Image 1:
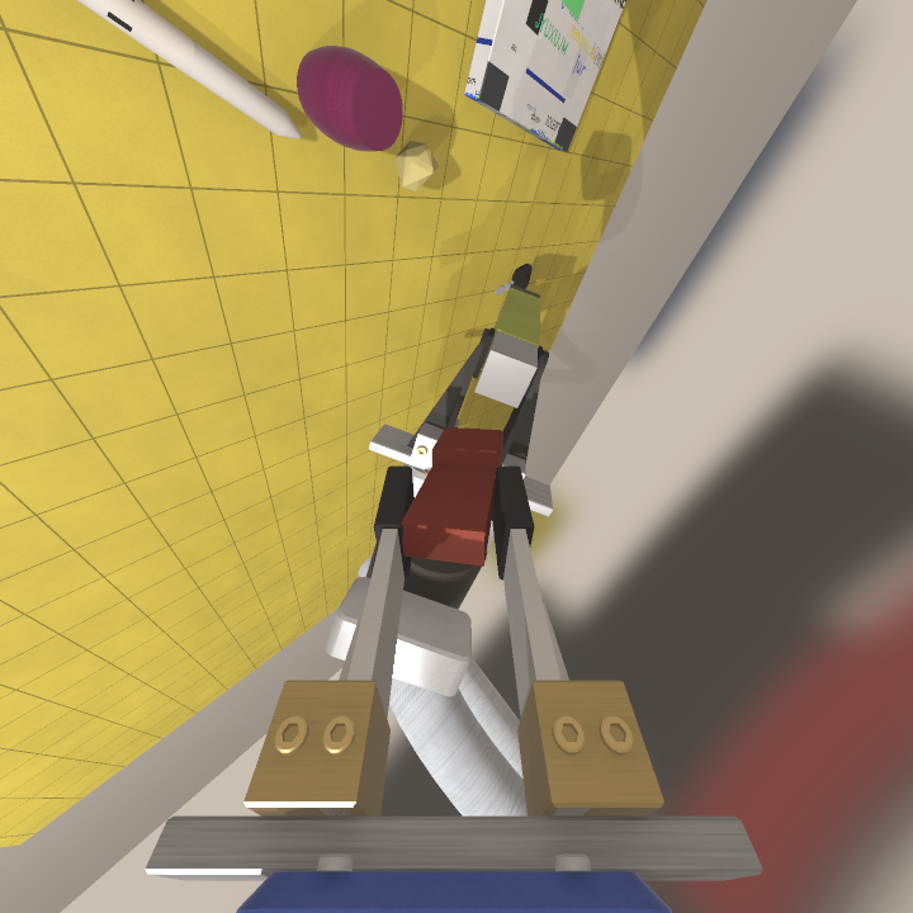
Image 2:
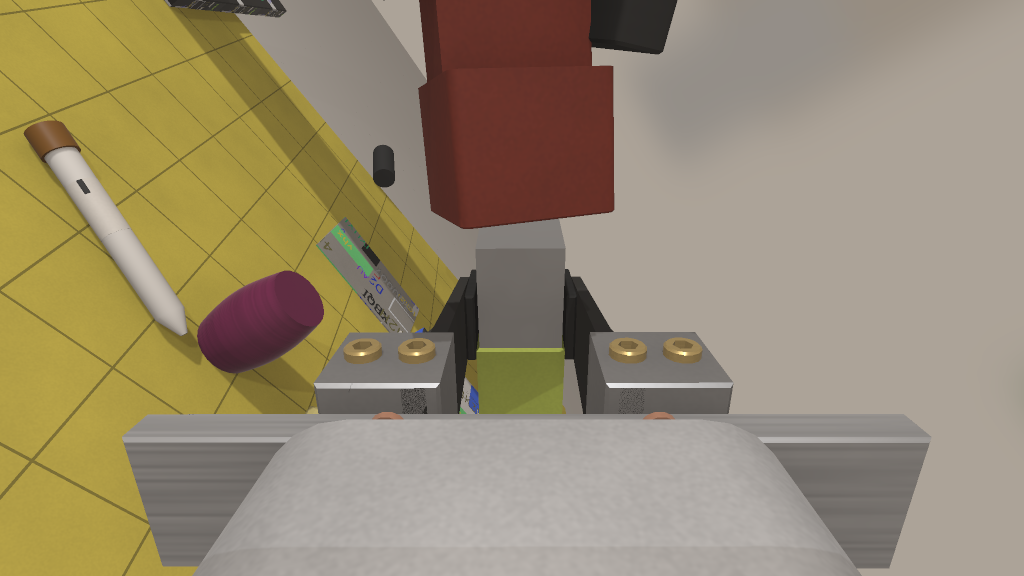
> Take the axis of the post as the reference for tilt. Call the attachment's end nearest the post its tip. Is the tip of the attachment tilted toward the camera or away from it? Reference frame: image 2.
toward
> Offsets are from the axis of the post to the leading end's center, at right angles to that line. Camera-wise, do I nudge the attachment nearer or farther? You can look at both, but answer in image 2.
farther
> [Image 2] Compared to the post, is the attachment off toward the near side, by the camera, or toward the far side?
Toward the near side, 30.5 mm.
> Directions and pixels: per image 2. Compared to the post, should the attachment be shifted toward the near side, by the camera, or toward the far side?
Toward the far side, 30.5 mm.
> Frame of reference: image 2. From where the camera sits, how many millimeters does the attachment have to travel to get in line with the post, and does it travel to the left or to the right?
0.8 mm, to the right
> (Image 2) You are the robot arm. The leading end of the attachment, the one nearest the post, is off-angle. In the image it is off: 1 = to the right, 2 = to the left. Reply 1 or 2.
1
